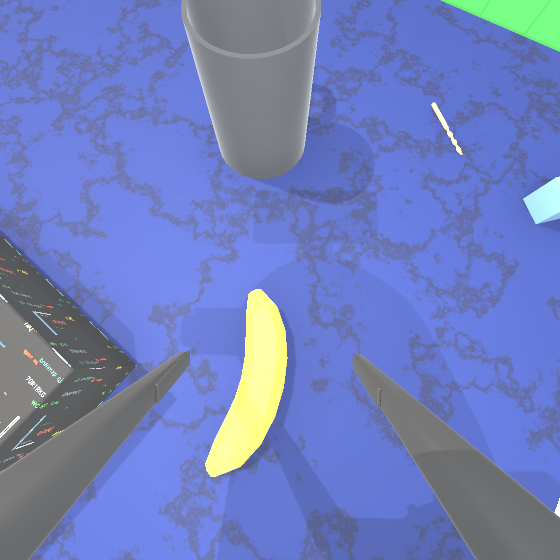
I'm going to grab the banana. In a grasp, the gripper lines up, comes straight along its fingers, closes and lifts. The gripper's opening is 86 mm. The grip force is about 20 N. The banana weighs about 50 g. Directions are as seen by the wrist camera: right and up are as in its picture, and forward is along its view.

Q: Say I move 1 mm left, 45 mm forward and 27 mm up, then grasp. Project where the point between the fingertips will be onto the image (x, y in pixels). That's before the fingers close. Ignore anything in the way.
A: (271, 301)

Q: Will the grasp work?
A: No

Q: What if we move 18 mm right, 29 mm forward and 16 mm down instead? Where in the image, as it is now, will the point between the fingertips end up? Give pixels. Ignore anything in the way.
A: (301, 371)

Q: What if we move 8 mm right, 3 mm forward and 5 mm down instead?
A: (287, 366)

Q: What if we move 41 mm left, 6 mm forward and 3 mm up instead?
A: (197, 350)

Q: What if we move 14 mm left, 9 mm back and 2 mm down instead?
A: (242, 368)

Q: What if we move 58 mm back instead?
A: (265, 407)

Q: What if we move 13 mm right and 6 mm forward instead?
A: (295, 355)

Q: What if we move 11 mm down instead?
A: (271, 379)

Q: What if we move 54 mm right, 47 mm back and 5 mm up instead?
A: (413, 381)
